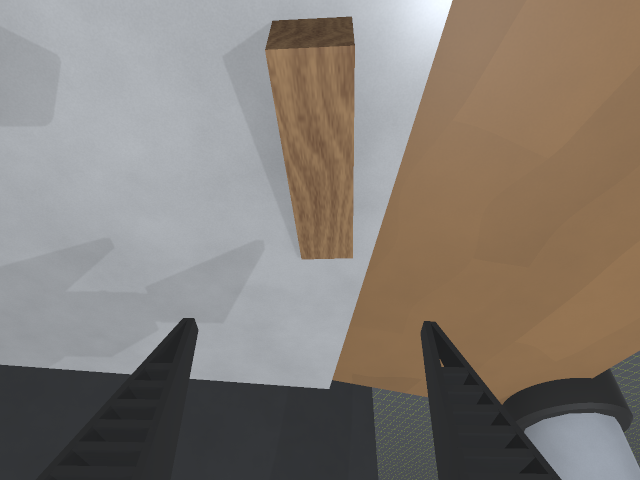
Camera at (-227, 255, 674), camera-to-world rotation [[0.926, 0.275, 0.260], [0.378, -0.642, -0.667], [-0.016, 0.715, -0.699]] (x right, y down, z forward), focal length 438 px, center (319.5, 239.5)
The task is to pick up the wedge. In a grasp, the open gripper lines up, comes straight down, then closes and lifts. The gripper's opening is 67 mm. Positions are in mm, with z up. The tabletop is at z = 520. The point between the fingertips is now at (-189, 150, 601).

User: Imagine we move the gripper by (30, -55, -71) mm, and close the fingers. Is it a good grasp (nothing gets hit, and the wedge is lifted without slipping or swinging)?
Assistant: No
